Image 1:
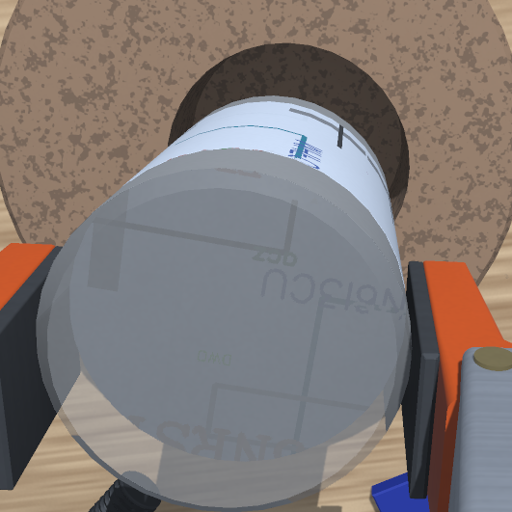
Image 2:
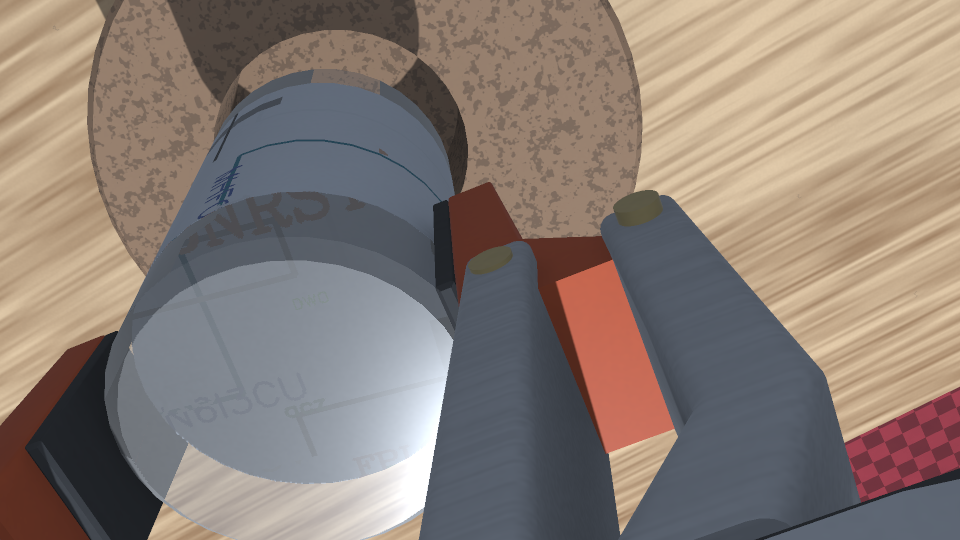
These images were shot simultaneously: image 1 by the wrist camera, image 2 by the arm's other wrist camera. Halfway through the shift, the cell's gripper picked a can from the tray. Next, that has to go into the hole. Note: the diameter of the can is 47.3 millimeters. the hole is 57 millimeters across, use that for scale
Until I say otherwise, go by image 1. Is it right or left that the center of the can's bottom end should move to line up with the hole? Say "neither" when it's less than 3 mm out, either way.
neither
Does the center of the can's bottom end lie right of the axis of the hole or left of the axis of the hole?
Left
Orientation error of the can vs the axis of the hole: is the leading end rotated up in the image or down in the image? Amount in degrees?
0 deg
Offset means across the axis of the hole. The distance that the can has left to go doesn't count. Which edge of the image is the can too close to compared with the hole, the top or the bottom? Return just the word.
bottom
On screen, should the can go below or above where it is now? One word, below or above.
above
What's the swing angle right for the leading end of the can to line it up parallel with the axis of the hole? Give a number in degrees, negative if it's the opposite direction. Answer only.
0
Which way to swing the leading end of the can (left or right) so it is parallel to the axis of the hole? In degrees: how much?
0 deg
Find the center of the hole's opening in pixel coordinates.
[289, 166]
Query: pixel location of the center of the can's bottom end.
[276, 208]
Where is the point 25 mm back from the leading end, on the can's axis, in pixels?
[265, 241]
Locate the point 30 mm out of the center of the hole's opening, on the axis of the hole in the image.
[279, 195]
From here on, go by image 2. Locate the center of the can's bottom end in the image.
[332, 184]
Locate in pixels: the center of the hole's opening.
[342, 156]
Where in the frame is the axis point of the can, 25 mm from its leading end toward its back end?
[324, 237]
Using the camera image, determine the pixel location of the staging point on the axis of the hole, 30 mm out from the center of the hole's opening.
[335, 210]
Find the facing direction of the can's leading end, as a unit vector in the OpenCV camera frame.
[-0.09, -0.46, 0.89]
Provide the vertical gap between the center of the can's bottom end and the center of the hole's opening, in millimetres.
26
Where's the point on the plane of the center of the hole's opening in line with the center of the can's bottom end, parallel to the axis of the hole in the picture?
[338, 140]
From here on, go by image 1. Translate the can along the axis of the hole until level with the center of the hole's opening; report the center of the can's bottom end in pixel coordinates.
[285, 182]
